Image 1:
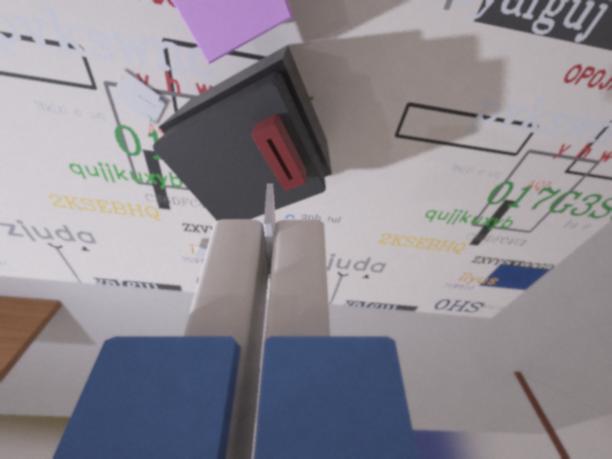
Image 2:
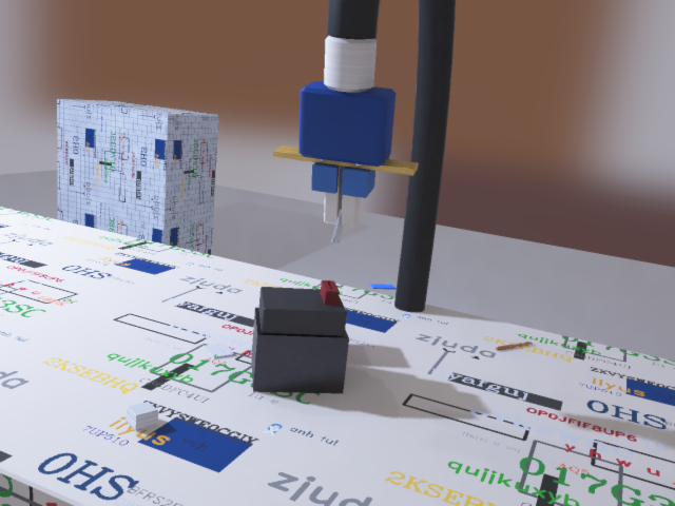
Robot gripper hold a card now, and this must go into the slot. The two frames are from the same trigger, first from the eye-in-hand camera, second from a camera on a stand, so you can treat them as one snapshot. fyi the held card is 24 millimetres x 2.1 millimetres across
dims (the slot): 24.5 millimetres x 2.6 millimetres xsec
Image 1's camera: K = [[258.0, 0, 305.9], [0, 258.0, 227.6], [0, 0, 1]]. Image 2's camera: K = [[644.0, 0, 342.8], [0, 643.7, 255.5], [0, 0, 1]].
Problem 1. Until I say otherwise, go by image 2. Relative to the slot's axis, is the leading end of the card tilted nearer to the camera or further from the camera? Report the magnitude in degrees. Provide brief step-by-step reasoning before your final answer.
If it were straight, the card would be seen about 77° from end-on
It's seen about 88° from end-on
Its rear end leans 88 - 77 = 11° further from the camera, so its leading end points nearer to the camera
Final answer: Nearer, 11°

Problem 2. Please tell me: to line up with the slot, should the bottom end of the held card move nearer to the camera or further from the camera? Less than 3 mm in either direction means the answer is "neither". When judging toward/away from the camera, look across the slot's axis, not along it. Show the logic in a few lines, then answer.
Image 2: leading end at [334, 242], slot at [330, 285]
Image 1: leading end at [272, 213], slot at [280, 160]
Let g be the gap along the axis, d the offset away from image 2's camera, and s the offset to the right in image 2
s ≈ 0.1 mm
In image 2 it looks 41.2 mm out along the axis: 0.96 g + 0.29 d = 41.2
In image 1 it looks 19.9 mm out along the axis: 0.46 g - 0.79 d - 0.4 s = 19.9
Solving: g = 43.0 mm, d = -0.2 mm
Final answer: neither

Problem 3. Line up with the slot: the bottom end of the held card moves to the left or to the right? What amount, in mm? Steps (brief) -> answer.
Leading end at [334, 242], slot at [330, 285]
Gap along the axis ≈ 43.1 mm
Pushed straight in, it lands at [330, 285]
Its miss has a component of 0.1 px to the right
Scale that way ≈ 1.03 px/mm
Offset = 0.1 / 1.03 = 0.1 mm
Final answer: Left, 0.1 mm

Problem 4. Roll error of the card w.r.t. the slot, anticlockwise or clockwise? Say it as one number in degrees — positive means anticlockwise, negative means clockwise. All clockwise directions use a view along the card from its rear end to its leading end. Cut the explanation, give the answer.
-24

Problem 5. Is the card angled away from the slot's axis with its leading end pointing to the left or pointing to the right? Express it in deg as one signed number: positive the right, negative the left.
-9
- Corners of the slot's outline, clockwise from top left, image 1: [266, 140], [270, 138], [293, 178], [289, 180]
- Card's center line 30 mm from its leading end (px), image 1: [271, 258]
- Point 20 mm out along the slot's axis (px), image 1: [277, 181]
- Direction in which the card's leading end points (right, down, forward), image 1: [-0.11, -0.47, 0.88]
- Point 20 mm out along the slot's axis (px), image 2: [332, 266]
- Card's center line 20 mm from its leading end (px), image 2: [340, 222]
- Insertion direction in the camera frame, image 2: [-0.10, 0.96, 0.25]
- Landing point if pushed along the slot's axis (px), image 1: [280, 160]
